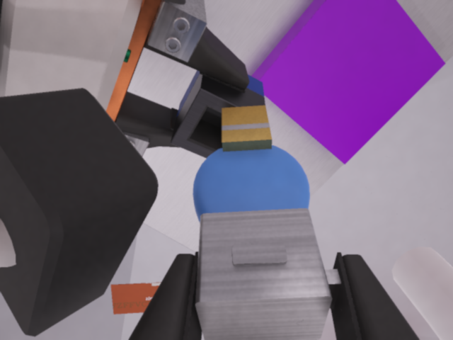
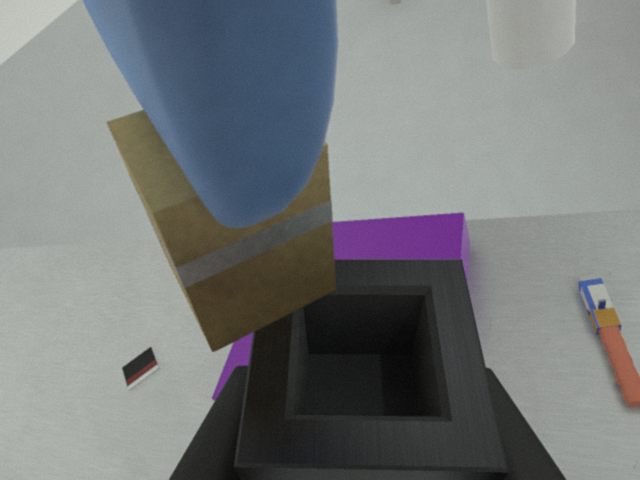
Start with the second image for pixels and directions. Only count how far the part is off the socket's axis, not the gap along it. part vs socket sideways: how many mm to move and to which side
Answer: 14.8 mm, right
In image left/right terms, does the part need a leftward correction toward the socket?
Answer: No
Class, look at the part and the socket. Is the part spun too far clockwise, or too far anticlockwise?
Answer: anticlockwise
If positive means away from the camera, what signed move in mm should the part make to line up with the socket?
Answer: -6.7 mm
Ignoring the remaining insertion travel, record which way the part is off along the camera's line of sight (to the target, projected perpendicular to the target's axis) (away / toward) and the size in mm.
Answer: Away, 6.7 mm
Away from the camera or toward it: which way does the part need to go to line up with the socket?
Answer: toward
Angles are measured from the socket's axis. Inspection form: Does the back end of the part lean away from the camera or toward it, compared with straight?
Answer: The back end leans 2° away from the camera.
